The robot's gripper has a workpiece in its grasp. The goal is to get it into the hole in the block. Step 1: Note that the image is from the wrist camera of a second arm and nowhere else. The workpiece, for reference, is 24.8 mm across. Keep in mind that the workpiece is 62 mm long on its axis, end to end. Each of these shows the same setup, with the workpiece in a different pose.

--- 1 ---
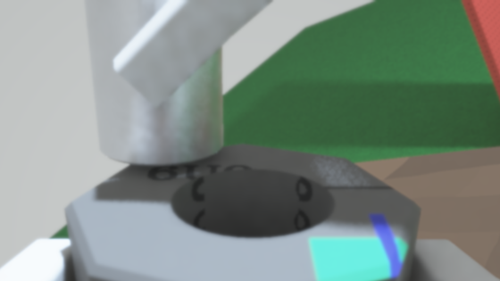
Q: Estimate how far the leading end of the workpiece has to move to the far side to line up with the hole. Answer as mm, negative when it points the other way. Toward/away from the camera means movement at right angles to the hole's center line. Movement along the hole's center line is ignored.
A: -23.6

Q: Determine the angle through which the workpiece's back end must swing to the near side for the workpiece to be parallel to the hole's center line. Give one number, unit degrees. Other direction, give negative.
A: 2
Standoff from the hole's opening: 1.6 mm

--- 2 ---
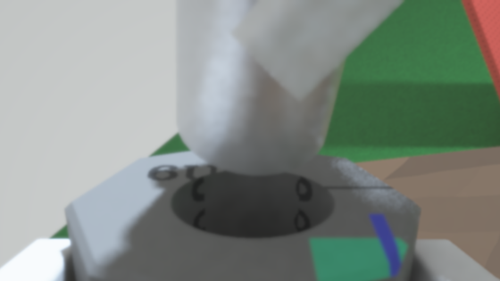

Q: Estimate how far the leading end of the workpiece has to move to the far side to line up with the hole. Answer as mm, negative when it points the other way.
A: -2.5

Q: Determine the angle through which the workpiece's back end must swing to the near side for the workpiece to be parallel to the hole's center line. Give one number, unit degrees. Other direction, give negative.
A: -24
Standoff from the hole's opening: 12.8 mm

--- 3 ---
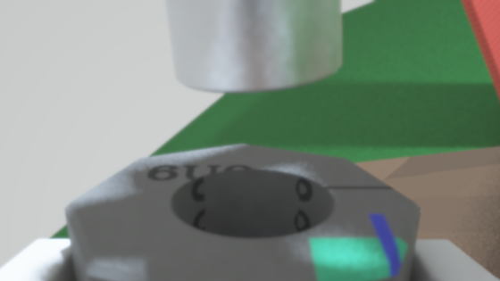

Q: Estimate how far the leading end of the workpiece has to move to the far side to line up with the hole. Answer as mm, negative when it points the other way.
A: 2.7

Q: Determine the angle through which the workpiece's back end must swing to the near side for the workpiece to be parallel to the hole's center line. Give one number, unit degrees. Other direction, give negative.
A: -1
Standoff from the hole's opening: 22.6 mm

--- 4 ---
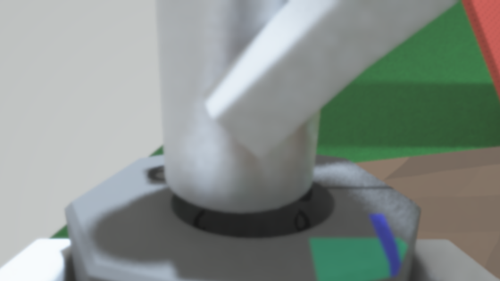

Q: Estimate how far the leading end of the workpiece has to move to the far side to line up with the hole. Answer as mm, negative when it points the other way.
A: -0.3

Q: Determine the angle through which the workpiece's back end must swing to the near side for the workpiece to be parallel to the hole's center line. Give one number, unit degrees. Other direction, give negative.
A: -7
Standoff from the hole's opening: 4.5 mm

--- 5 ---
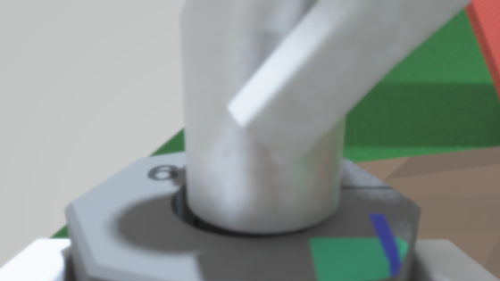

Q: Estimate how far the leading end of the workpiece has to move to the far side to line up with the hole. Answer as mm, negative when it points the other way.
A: 3.2

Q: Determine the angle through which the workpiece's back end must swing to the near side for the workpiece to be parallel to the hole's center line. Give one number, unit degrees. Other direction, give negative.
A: 0
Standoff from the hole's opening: 1.4 mm
